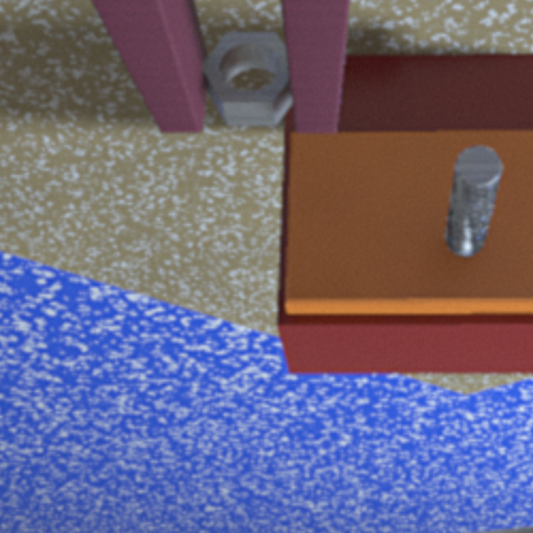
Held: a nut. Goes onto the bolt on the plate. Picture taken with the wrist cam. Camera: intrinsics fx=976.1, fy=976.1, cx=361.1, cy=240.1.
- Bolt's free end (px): (478, 165)
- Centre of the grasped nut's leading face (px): (253, 91)
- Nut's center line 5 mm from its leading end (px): (250, 73)
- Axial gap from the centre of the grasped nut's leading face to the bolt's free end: 13.8 mm
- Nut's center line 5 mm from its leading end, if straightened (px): (250, 73)
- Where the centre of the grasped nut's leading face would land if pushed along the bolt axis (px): (263, 137)
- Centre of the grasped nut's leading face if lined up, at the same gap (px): (487, 120)
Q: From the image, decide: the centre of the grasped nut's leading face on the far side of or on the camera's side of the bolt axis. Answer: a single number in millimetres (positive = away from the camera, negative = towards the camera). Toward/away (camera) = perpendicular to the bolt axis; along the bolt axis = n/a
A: 5.9
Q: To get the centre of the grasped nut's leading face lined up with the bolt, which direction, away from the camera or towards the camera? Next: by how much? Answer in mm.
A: Towards, 5.9 mm
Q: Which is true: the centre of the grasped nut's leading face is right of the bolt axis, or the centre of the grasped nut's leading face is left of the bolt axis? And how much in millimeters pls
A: Left, 36.4 mm
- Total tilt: 1 degree
